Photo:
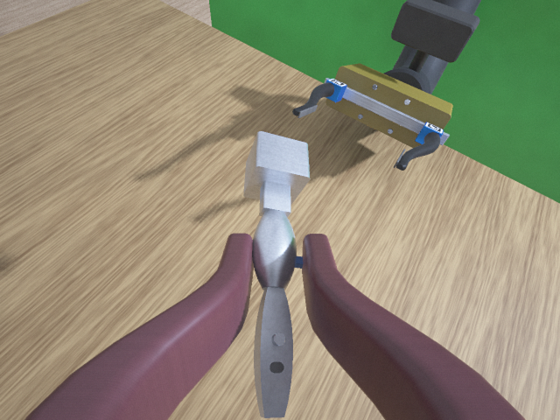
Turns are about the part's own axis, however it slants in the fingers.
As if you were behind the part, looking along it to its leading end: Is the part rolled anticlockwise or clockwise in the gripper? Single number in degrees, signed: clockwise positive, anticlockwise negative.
+19
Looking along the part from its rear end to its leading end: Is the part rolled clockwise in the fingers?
yes
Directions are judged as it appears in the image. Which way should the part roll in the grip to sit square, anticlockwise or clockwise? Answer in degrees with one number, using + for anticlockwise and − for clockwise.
+19
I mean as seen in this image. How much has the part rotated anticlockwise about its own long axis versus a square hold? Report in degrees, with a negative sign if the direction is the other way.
-19
